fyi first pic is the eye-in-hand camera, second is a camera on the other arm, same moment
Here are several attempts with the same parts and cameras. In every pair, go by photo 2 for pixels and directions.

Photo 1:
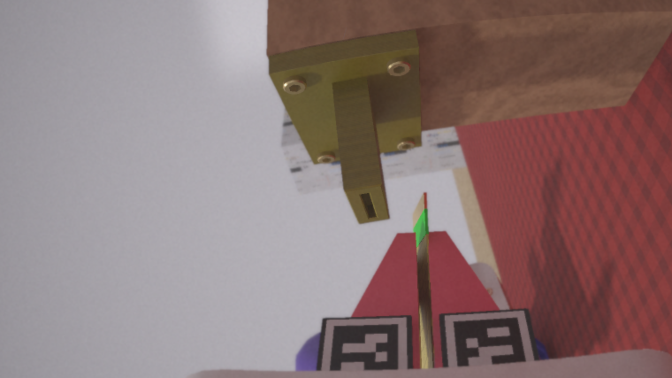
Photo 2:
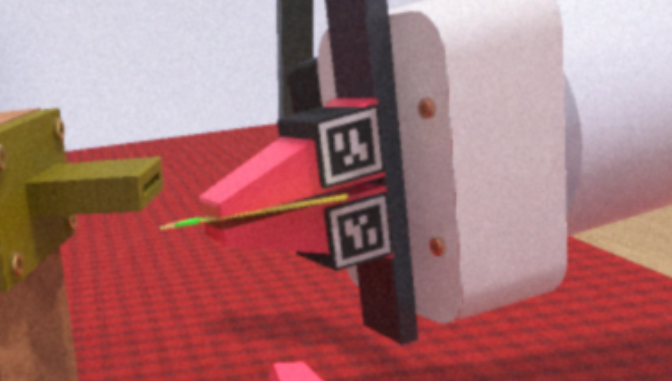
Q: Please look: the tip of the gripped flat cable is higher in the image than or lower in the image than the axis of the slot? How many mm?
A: 11.4 mm lower

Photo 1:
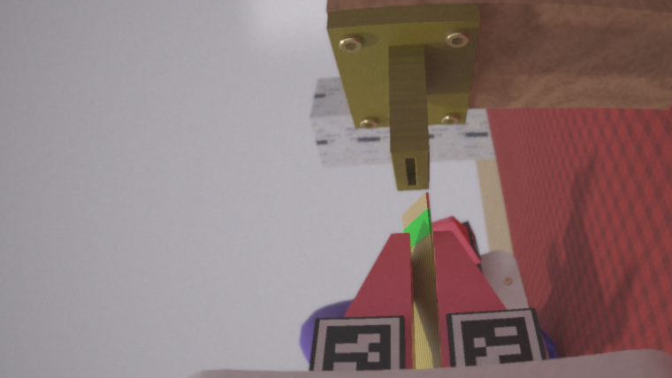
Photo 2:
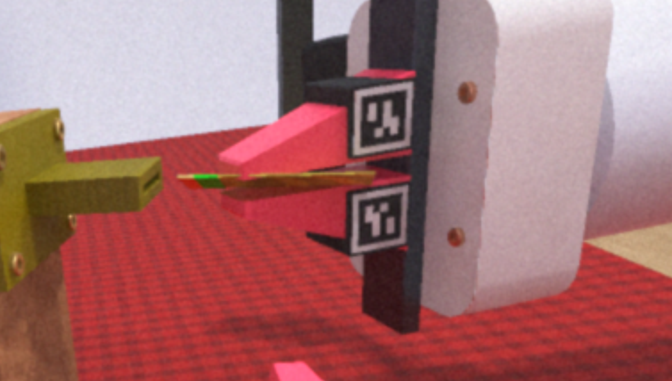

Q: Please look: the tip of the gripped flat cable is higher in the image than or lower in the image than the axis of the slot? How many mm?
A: 0.4 mm lower
